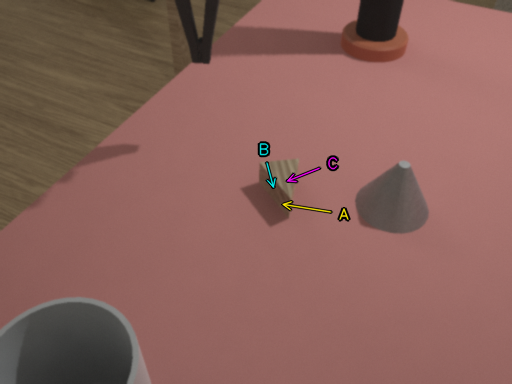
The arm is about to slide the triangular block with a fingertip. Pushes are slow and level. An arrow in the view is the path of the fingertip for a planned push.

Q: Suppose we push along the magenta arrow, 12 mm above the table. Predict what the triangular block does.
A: It slides, and turns counterclockwise by about 25° (seen from above).
